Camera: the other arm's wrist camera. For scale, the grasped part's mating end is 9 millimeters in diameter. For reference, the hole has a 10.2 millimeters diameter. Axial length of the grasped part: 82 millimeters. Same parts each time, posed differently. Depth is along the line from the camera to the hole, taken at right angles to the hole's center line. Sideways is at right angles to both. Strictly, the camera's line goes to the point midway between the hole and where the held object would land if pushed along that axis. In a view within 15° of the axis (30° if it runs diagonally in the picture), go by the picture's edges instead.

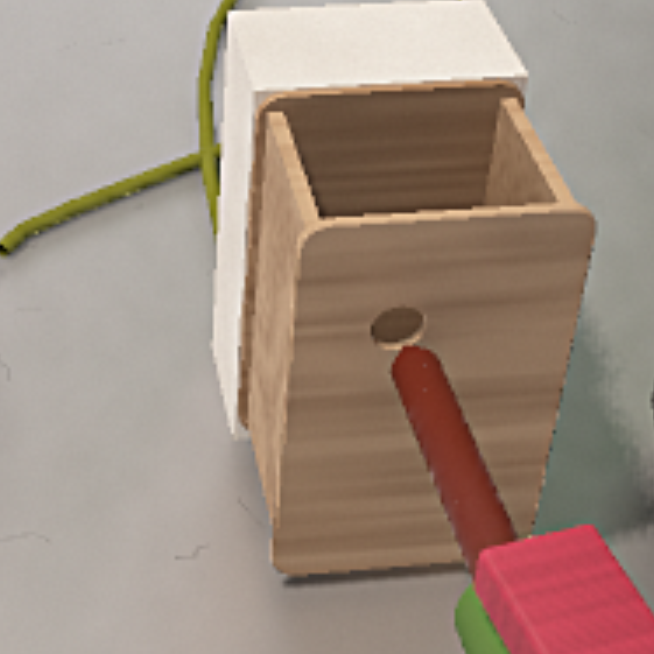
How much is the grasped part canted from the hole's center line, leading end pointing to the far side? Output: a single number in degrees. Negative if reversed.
+3.8

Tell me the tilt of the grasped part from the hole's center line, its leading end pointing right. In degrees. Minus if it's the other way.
-1.4

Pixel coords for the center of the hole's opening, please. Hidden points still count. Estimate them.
(397, 328)

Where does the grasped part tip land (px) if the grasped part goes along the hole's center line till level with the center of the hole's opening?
(405, 344)

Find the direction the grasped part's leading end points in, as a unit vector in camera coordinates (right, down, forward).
[-0.11, -0.46, 0.88]

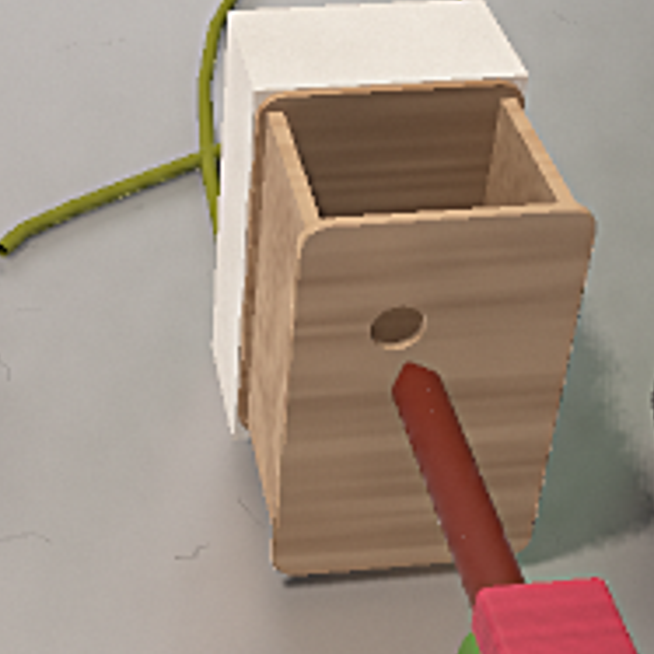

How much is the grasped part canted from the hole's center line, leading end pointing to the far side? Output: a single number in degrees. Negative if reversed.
+1.6

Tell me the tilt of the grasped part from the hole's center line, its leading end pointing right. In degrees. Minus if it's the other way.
-0.7

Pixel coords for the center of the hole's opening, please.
(397, 328)

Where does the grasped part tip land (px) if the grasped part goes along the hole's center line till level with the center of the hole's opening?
(396, 334)

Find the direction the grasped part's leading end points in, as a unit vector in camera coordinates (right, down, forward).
[-0.11, -0.50, 0.86]

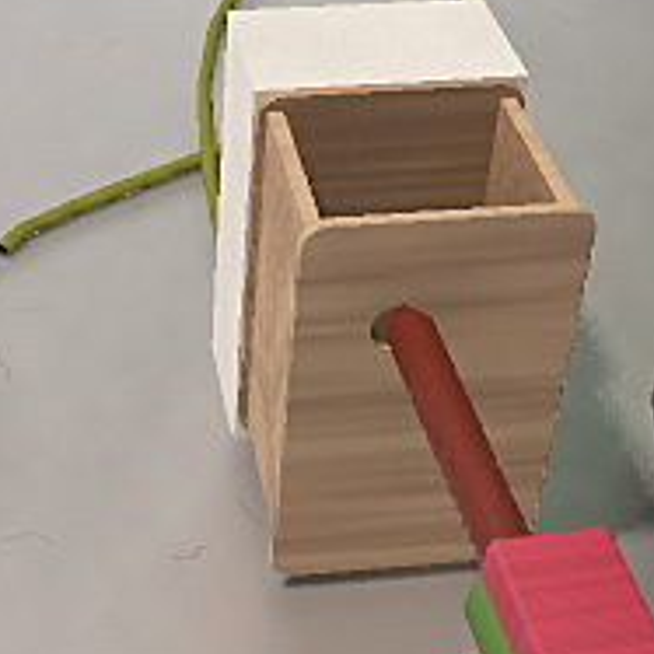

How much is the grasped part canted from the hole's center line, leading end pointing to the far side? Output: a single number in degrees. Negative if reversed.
-3.8

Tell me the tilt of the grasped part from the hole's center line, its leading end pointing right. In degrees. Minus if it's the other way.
-1.9

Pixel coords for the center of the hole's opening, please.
(397, 328)

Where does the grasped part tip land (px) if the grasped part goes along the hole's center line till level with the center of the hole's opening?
(400, 308)

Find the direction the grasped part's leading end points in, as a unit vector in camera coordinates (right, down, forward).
[-0.16, -0.56, 0.81]

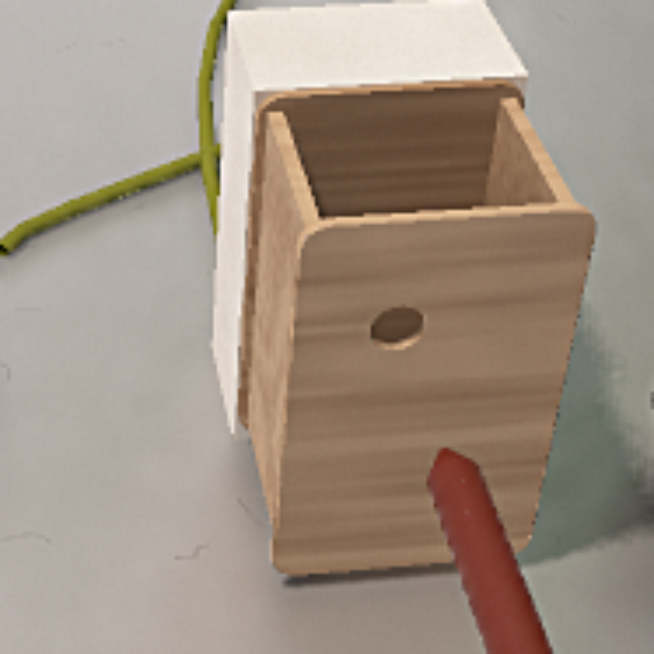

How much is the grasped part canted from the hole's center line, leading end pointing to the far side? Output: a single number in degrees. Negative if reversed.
0.0

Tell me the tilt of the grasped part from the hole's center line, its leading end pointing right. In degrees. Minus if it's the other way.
0.0

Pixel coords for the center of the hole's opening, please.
(397, 328)

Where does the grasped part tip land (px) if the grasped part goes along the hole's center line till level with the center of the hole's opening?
(397, 328)

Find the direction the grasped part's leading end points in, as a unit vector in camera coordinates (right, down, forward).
[-0.11, -0.52, 0.85]

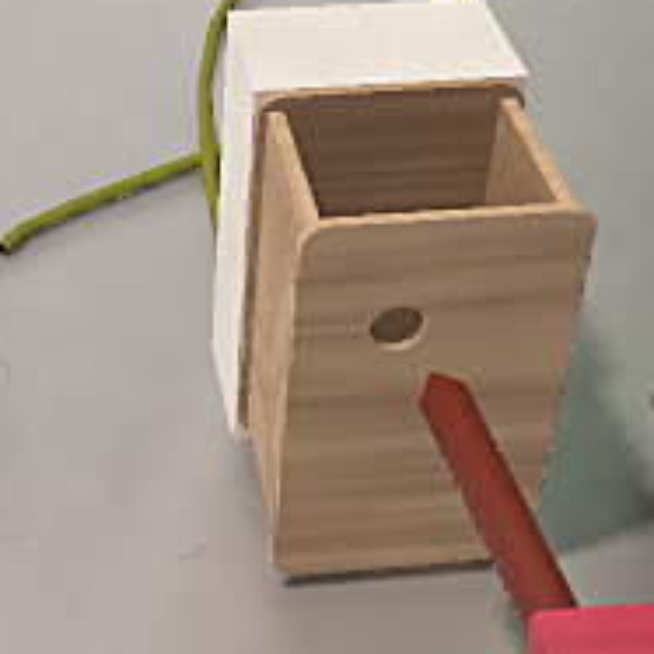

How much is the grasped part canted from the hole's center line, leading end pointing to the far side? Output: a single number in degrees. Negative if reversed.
-2.1

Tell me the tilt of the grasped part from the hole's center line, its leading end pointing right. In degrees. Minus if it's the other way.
-3.7

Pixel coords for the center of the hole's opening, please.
(397, 328)

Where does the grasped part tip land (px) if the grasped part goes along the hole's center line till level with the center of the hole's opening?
(418, 336)

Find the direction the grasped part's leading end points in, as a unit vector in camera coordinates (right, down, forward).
[-0.18, -0.53, 0.83]

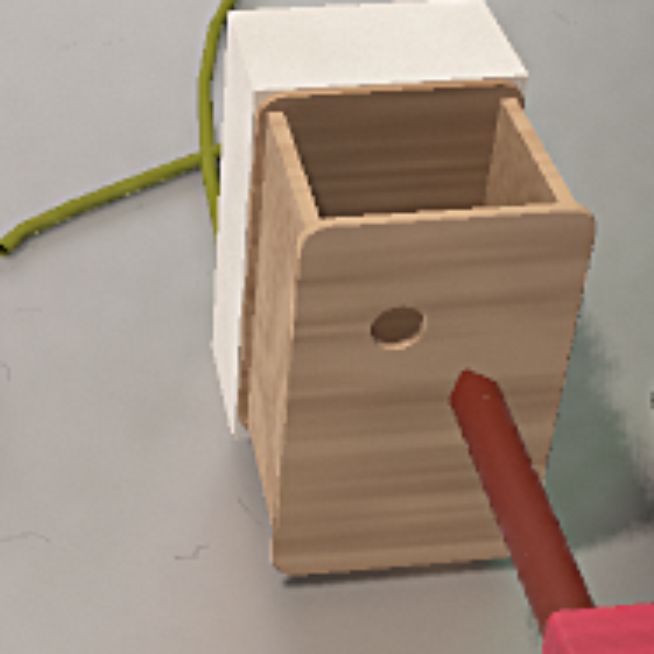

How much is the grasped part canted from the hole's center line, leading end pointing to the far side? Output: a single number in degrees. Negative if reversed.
0.0

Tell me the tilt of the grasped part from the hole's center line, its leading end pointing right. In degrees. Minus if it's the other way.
0.0

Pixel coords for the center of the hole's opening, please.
(397, 328)

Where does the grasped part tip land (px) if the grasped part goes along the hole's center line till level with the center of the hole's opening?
(446, 327)

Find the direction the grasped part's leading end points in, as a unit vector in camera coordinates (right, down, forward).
[-0.11, -0.52, 0.85]
